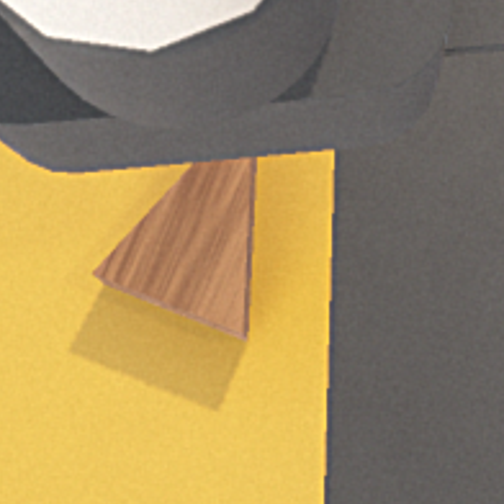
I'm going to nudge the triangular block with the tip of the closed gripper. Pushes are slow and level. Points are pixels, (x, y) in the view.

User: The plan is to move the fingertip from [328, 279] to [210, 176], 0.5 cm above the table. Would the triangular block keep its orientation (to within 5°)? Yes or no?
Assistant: No
